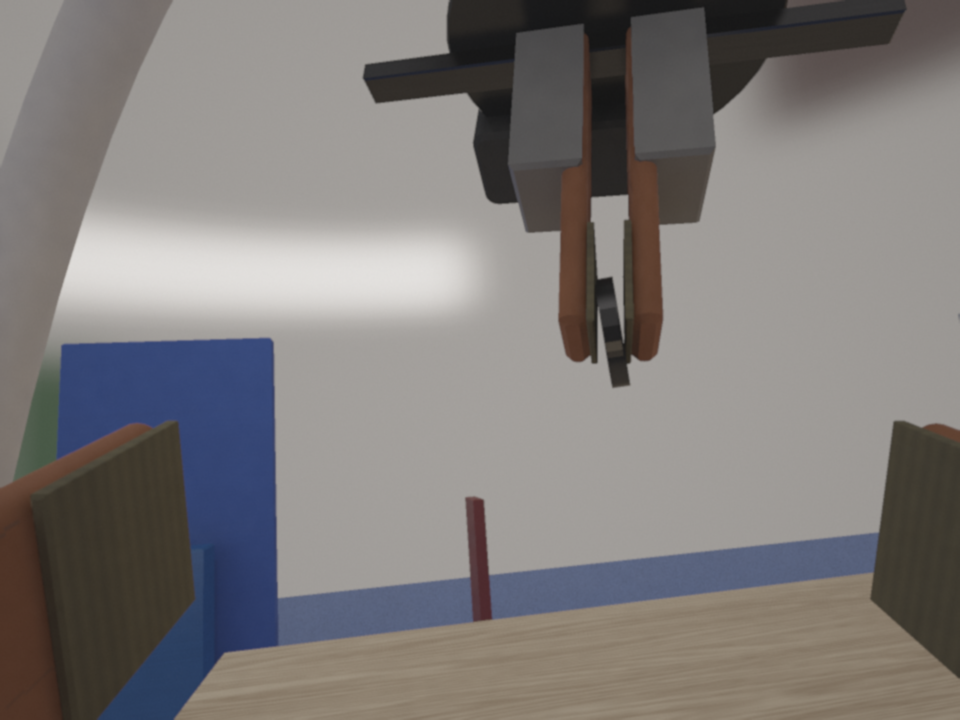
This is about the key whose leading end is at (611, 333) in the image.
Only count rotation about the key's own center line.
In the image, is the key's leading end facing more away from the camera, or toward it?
Toward
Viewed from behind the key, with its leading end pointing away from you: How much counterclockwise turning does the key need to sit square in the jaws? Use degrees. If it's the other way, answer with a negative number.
8
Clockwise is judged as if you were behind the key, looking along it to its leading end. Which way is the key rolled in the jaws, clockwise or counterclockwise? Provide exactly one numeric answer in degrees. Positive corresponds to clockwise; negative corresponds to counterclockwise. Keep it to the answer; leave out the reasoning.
8
